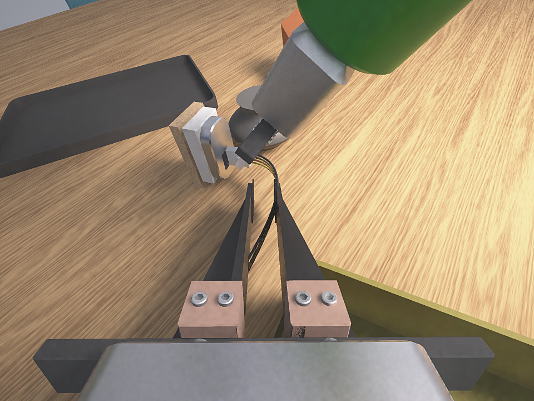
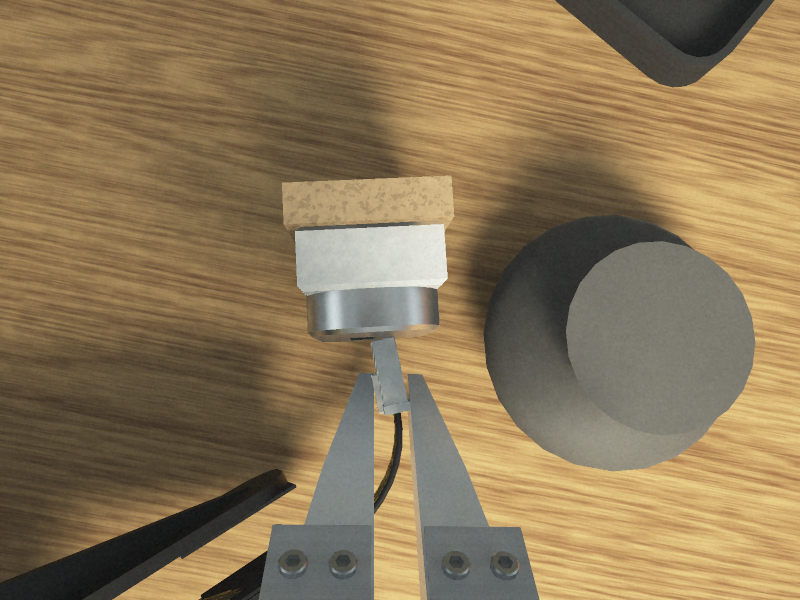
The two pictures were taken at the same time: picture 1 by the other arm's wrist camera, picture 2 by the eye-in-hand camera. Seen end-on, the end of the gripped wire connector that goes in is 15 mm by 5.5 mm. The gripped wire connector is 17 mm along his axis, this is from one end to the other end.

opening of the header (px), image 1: (225, 160)
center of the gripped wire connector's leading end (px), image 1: (228, 155)
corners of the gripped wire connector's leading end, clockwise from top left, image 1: (227, 145), (231, 160), (229, 165), (225, 150)
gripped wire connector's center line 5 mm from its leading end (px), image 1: (234, 156)
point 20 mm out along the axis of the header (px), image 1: (248, 165)
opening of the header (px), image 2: (362, 338)
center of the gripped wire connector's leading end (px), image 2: (381, 339)
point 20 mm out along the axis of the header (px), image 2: (367, 422)
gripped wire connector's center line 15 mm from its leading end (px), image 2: (394, 401)
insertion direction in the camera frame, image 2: [-0.06, -0.99, 0.10]
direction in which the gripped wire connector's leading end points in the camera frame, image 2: [-0.21, -0.97, 0.10]
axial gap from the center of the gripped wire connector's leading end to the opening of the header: 0.5 mm
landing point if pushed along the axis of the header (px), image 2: (381, 337)
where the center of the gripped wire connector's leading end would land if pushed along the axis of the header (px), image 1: (227, 155)
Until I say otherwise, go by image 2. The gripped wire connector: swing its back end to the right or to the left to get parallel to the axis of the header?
left
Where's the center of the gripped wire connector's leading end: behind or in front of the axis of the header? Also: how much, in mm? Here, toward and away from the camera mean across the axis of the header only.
in front, 1.3 mm
